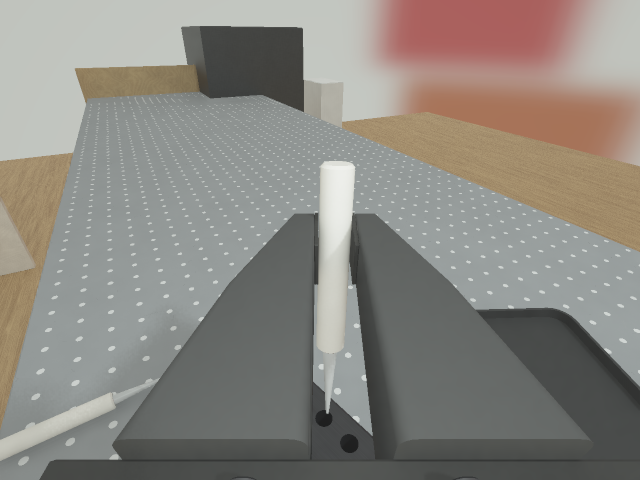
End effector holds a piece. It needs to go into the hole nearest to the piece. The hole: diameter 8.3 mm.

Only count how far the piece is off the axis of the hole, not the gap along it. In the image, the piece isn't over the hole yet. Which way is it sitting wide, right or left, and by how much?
Right, 1.5 mm

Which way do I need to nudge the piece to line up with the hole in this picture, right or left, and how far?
Left, 1.5 mm

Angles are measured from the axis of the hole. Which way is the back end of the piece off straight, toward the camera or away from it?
Away from the camera, by 9°.

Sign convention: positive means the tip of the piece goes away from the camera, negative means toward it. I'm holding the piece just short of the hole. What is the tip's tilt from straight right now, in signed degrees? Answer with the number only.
-9

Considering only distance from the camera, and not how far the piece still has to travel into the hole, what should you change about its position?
Move it farther from the camera

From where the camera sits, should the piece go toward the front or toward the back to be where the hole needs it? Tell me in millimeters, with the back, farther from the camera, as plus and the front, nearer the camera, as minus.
+1.5 mm
